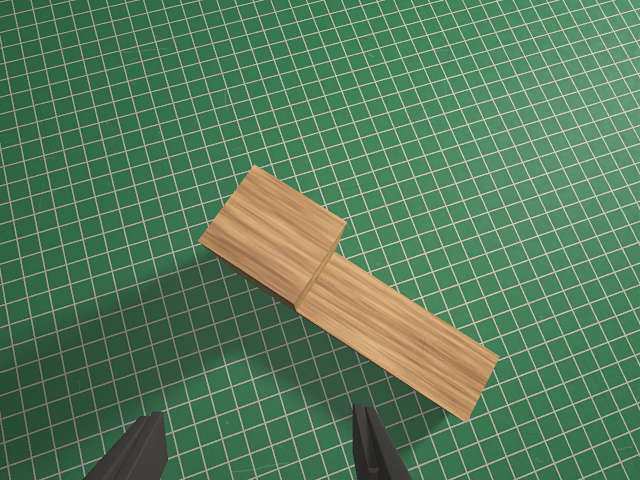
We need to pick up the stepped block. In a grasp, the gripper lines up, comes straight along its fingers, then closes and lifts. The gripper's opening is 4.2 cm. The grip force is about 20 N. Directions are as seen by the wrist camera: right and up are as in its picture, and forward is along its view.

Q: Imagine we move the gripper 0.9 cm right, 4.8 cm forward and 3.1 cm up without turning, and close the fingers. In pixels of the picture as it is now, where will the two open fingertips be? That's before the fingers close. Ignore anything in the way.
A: [247, 277] and [366, 274]

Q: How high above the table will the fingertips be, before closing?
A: 4.3 cm

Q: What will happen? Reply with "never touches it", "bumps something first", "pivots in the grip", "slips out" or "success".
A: bumps something first

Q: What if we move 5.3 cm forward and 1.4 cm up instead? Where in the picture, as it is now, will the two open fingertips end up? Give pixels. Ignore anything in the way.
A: [223, 324] and [340, 320]

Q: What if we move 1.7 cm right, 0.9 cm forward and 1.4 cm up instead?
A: [248, 361] and [415, 355]
